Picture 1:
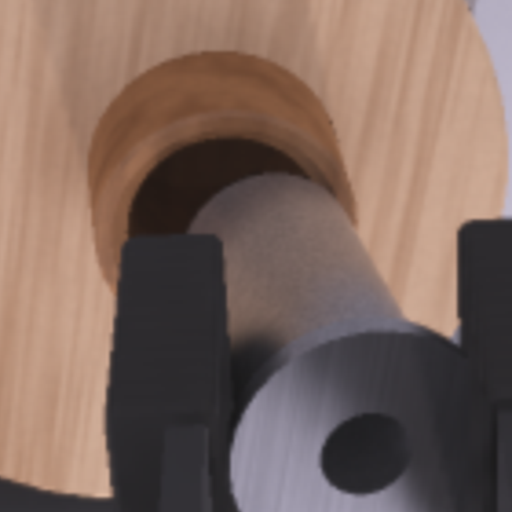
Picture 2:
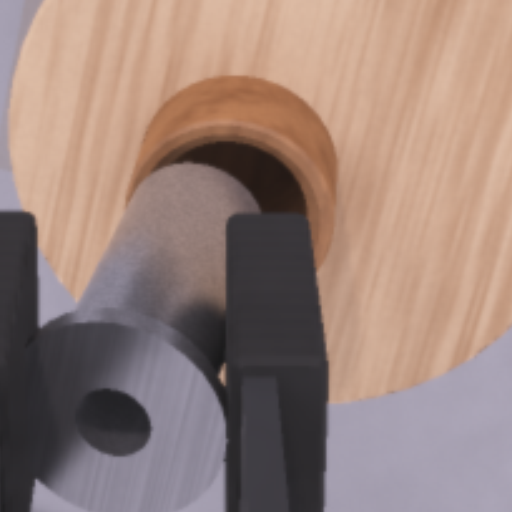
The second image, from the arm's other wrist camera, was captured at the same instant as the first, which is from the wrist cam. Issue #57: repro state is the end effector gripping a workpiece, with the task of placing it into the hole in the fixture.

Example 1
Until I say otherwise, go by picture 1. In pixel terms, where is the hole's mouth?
(226,233)
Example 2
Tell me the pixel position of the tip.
(267,254)
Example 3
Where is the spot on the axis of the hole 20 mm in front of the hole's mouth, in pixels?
(252,366)
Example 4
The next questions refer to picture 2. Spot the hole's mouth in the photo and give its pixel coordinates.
(228,219)
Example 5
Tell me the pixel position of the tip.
(195,226)
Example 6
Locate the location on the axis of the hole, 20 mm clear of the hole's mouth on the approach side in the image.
(208,327)
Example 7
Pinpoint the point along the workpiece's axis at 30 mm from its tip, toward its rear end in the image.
(115,416)
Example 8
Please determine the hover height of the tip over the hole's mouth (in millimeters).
3.0 mm
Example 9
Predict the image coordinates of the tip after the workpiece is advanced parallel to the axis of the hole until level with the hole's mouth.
(199,212)
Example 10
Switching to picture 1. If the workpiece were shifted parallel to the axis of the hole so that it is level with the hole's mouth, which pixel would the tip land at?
(263,236)
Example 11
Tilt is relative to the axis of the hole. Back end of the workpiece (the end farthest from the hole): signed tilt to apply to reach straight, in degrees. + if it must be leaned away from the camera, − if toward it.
2°
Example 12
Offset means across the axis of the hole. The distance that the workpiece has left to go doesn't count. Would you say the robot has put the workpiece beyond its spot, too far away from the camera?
Yes
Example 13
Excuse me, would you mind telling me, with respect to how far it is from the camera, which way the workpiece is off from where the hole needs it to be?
Too far from the camera
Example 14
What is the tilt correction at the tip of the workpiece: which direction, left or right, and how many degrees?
Right, 6°
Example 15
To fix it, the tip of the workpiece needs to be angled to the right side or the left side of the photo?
It needs to be angled to the right side.
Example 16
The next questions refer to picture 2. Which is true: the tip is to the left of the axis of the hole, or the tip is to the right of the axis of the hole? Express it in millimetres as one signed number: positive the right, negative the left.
-2.9
